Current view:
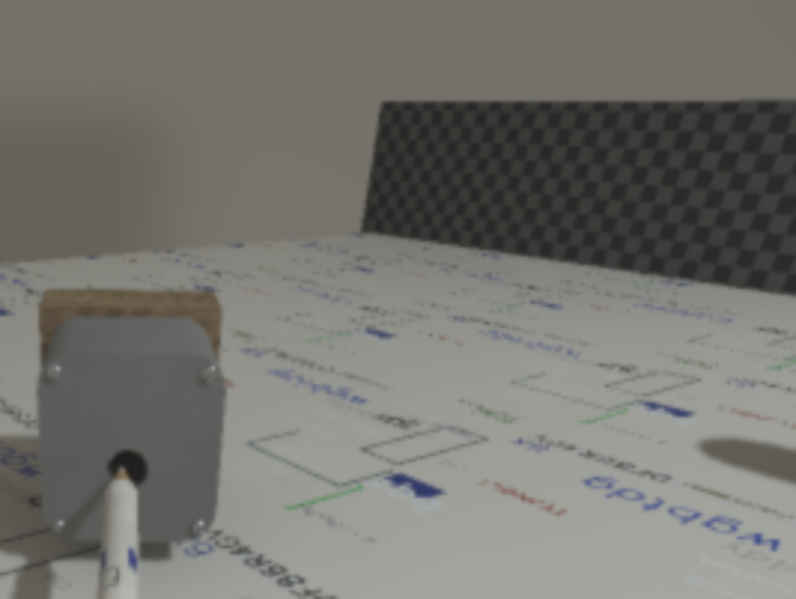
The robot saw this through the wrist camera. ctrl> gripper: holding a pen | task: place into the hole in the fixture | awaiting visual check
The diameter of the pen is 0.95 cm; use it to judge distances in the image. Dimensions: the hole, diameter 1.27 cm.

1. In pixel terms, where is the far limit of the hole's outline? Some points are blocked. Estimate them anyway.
(127, 489)

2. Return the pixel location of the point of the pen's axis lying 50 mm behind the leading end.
(119, 538)

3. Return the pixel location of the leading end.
(121, 468)

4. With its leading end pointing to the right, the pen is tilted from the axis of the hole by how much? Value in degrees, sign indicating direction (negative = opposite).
+1

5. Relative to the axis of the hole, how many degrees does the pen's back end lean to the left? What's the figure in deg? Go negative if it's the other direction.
+1

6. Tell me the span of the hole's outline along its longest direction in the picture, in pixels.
41 px

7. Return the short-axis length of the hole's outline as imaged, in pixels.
38 px

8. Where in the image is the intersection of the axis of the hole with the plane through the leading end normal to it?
(127, 470)

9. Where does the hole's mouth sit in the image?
(127, 470)

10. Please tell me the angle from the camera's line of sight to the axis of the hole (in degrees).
22°

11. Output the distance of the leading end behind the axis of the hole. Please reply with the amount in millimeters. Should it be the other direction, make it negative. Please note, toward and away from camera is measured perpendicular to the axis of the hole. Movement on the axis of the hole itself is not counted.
-0.9

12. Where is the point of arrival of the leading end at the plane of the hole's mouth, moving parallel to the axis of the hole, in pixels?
(121, 467)

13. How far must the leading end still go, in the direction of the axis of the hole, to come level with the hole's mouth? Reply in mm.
0.2 mm
